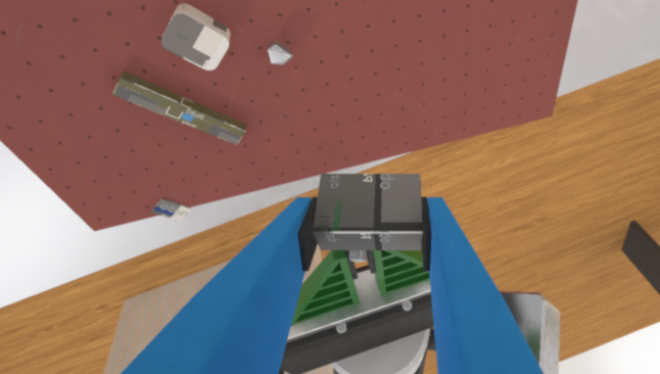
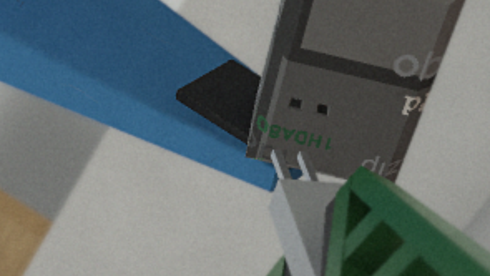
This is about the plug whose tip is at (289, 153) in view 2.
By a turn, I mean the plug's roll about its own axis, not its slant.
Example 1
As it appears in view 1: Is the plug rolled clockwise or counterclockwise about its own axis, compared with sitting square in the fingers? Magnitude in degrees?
13° clockwise

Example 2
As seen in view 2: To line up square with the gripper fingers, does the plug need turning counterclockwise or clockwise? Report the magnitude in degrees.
13° clockwise

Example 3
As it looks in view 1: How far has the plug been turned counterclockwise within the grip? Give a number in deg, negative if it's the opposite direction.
-13

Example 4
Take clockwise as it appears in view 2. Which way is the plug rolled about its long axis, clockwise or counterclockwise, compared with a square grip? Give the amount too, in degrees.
13° counterclockwise

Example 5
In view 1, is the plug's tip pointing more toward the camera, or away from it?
toward
